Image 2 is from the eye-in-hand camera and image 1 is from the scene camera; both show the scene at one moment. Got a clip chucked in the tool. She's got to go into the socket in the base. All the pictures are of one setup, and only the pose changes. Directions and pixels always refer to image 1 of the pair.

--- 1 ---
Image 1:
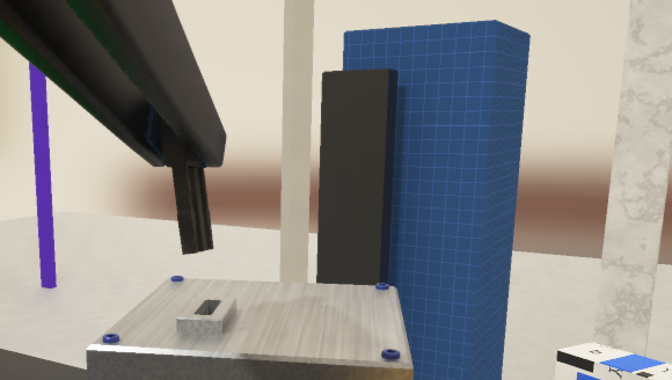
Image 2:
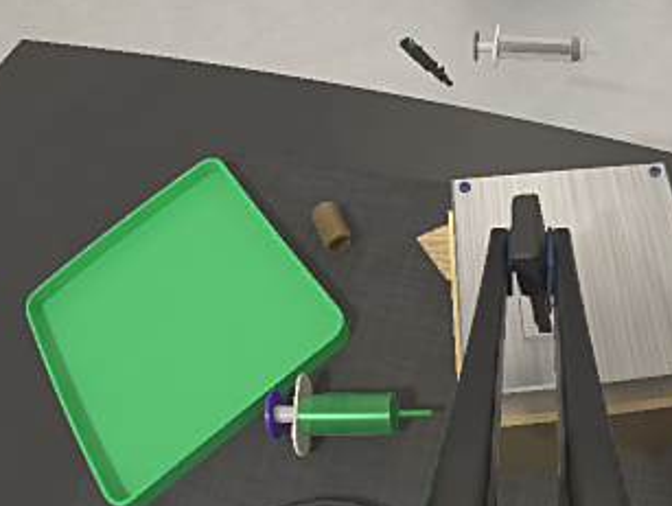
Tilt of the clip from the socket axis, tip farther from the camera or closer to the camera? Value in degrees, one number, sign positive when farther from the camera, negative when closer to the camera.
-8
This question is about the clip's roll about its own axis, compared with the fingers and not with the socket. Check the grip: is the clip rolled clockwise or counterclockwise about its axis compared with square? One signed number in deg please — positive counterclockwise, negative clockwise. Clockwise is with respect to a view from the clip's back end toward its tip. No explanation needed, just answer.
0
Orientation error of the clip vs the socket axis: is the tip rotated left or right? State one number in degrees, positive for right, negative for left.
7

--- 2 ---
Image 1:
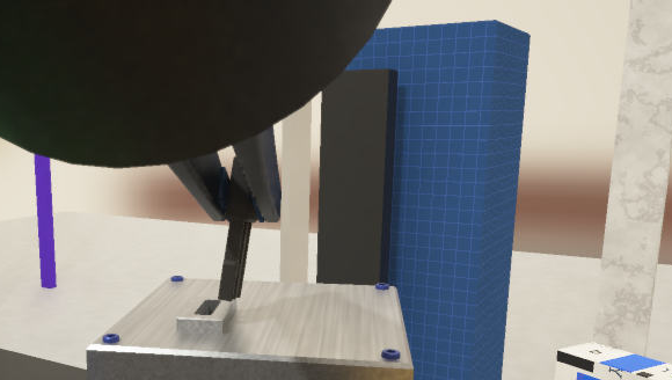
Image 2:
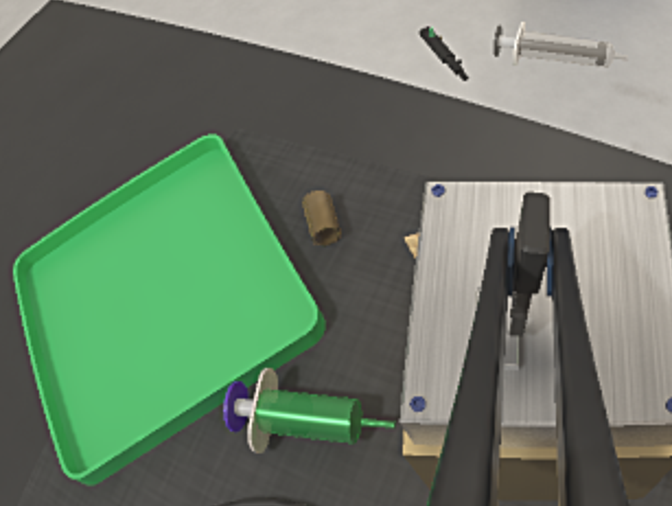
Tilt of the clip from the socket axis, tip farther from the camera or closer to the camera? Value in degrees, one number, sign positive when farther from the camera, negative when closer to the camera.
-8
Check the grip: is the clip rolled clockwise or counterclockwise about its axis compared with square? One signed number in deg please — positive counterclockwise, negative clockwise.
-1
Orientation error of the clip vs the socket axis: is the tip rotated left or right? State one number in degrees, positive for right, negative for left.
-9

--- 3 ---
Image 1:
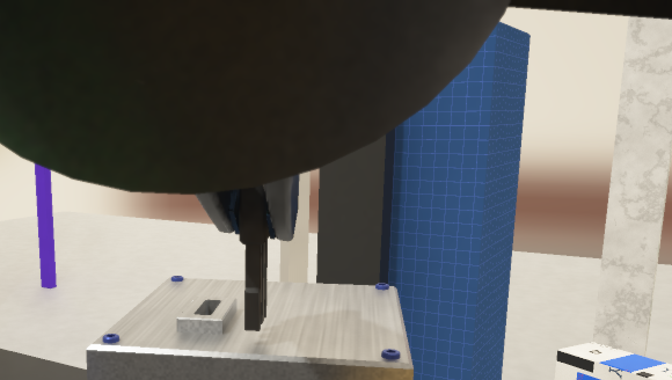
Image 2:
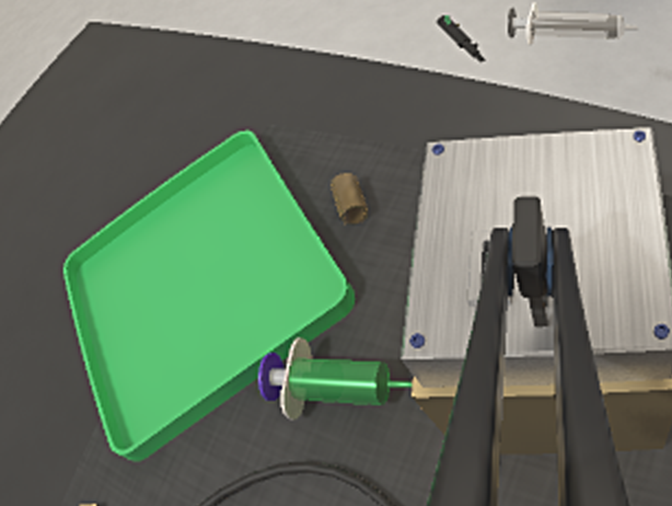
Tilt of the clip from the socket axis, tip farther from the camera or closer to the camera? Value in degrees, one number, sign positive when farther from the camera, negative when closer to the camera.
0
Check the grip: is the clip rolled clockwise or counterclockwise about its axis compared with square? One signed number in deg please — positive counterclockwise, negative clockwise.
0
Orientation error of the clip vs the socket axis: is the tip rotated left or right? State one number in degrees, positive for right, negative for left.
0
